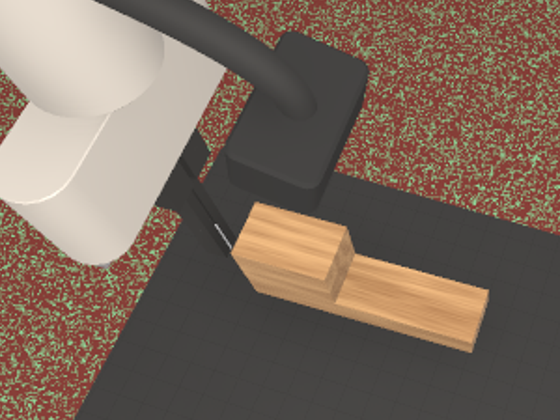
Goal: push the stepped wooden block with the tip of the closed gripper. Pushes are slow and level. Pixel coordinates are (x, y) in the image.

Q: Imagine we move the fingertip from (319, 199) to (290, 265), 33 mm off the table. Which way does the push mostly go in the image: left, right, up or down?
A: down

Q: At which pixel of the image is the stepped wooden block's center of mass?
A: (339, 275)

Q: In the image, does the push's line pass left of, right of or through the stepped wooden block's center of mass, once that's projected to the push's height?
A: Left of it

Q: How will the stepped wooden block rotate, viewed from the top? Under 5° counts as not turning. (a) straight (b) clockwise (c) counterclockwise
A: c
